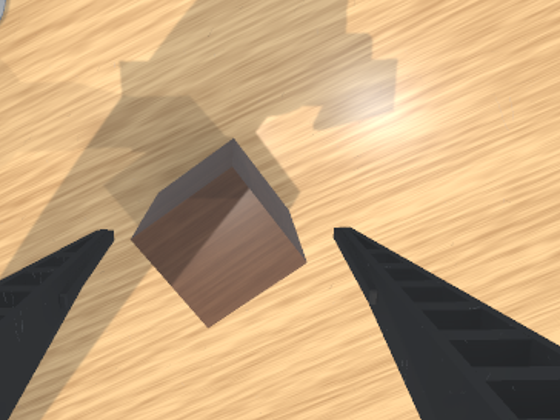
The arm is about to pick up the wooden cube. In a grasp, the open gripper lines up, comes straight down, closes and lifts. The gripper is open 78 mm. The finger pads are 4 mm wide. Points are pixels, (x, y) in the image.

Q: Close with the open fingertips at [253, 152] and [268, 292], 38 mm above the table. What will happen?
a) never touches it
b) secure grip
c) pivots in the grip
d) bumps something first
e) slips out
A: e
